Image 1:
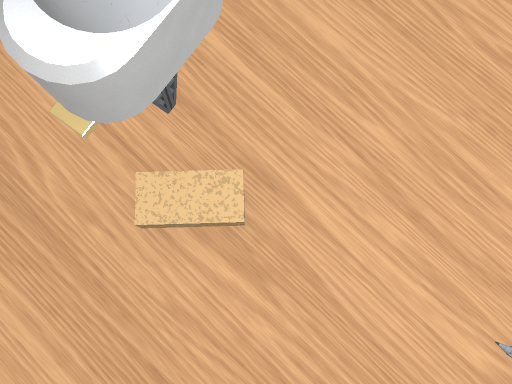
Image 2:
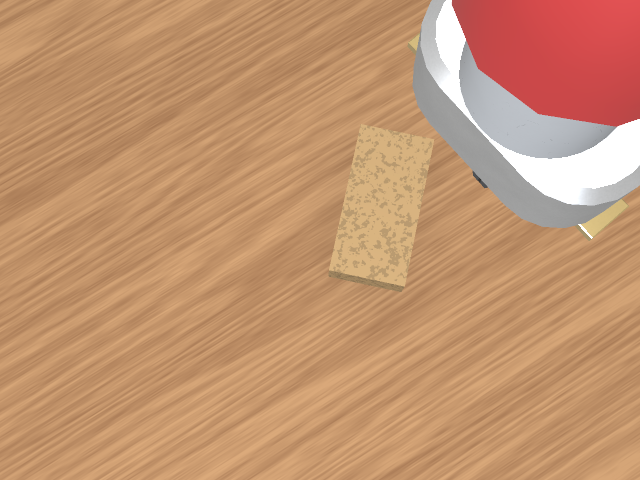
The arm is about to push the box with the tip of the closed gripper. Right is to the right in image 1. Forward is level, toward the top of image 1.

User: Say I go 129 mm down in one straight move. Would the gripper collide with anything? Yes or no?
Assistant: Yes
